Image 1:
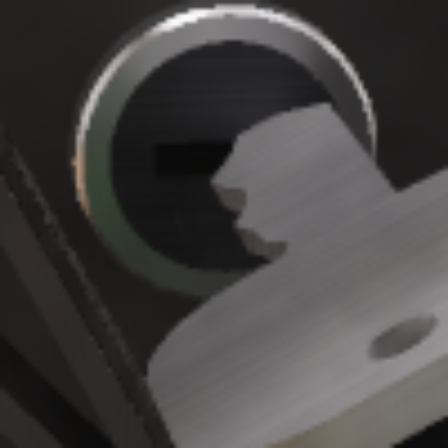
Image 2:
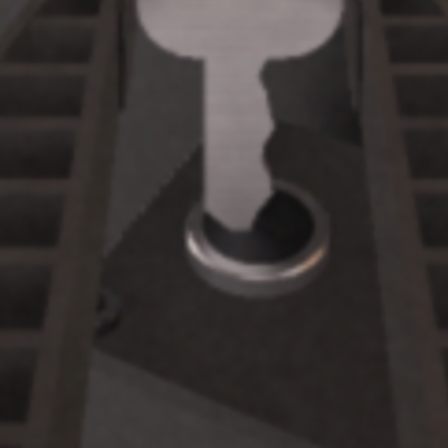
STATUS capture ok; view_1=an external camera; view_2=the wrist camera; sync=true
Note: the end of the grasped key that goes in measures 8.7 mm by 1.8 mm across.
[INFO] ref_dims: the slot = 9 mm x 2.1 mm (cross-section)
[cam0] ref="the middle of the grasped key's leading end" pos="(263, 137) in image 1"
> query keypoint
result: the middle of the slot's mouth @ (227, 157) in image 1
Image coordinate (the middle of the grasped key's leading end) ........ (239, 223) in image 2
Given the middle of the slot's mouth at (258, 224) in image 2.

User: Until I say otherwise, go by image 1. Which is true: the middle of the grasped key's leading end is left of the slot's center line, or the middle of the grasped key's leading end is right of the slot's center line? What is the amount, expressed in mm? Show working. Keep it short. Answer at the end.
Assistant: Tip at (263, 137), slot at (227, 157)
Gap along the axis ≈ 0.2 mm
Pushed straight in, it lands at (263, 136)
Its miss has a component of 35.1 px right
Scale that way ≈ 16.1 px/mm
Offset = 35.1 / 16.1 = 2.2 mm
=> 2.2 mm right
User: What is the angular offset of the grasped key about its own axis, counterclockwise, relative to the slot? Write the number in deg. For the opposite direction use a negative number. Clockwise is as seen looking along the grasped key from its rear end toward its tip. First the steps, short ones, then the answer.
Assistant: Across its tip, its midline runs from (244, 147) to (282, 127)
Matched to the slot, that would run from (242, 138) to (284, 136)
So it's rolled about 28° counterclockwise
=> +28
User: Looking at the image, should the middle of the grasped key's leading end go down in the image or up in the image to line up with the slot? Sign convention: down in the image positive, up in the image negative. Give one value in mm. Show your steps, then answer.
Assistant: Tip at (263, 137), slot at (227, 157)
Gap along the axis ≈ 0.2 mm
Pushed straight in, it lands at (263, 136)
Its miss has a component of 19.0 px up in the image
Scale that way ≈ 15.76 px/mm
Offset = 19.0 / 15.76 = 1.2 mm
=> +1.2
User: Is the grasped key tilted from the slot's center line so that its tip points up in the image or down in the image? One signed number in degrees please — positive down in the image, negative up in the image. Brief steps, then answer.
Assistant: Tip at (263, 137)
50 mm back along its center line: (429, 385)
If it were straight, that would be at (439, 398)
The difference has a component of 13.9 px up in the image
At about 19.42 px/mm, that's 13.9 / 19.42 = 0.7 mm
Its rear end leans asin(0.7 / 50) = 1° that way, so its tip points down in the image
=> +1
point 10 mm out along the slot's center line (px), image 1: (255, 201)
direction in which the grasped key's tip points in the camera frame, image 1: [-0.14, -0.22, 0.96]
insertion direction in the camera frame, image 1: [-0.15, -0.24, 0.96]
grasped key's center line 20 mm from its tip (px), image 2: (239, 91)
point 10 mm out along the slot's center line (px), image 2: (258, 158)
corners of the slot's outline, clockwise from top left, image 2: (231, 208), (293, 230), (286, 241), (223, 218)
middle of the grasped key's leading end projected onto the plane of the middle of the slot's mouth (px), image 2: (239, 224)
